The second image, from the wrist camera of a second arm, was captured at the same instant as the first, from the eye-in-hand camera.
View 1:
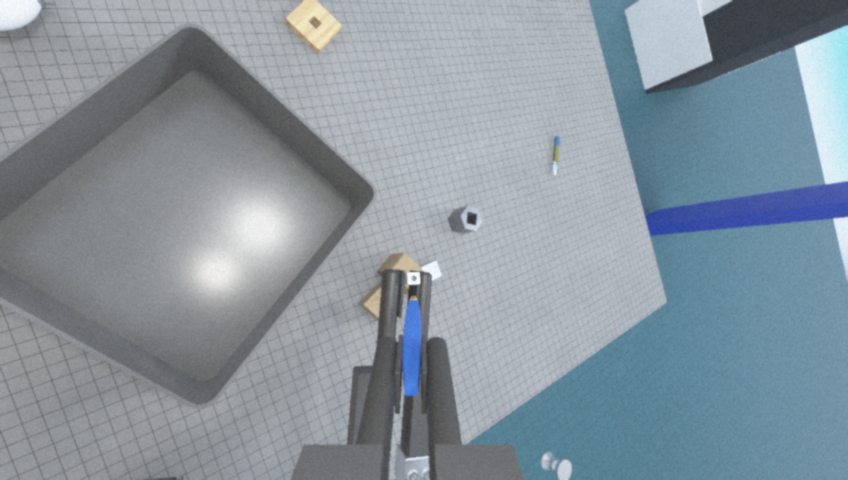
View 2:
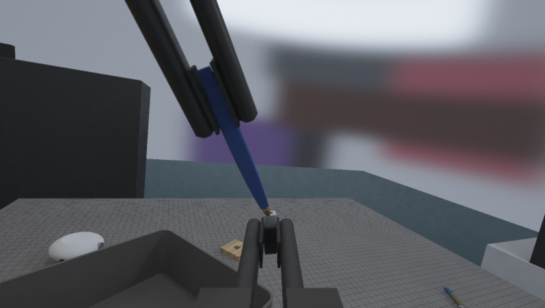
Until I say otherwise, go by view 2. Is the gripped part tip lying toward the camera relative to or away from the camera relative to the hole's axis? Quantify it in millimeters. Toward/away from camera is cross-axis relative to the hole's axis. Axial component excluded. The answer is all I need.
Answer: toward, 10.5 mm
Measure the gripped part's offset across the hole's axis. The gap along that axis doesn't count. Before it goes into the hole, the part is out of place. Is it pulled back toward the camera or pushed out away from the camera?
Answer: Pulled back
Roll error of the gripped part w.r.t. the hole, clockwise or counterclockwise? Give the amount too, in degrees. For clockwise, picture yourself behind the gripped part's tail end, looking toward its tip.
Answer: Hard to tell from this view: somewhere between 21 degrees clockwise and 16 degrees counterclockwise. A closer look or another angle would help.
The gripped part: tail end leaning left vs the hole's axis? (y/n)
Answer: yes
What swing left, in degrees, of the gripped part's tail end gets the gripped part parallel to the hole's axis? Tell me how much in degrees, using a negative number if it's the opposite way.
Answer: -18
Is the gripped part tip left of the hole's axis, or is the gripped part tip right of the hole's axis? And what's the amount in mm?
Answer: left, 1.0 mm
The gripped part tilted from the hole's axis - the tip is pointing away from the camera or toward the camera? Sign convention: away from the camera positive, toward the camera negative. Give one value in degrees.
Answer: 21
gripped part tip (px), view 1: (413, 298)
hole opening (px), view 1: (413, 278)
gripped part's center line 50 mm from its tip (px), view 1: (412, 348)
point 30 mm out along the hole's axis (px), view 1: (435, 277)
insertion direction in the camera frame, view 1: [-0.35, 0.11, 0.93]
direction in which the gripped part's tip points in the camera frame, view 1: [-0.02, -0.23, 0.97]
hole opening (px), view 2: (269, 212)
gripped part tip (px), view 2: (268, 214)
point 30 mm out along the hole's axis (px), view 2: (269, 160)
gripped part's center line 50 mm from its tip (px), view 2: (230, 129)
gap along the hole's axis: 3.4 mm
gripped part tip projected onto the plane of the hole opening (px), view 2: (268, 220)
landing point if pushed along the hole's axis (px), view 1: (411, 298)
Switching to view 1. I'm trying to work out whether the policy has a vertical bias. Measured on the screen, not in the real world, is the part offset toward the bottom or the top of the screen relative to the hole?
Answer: Bottom
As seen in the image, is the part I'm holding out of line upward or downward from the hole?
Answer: downward
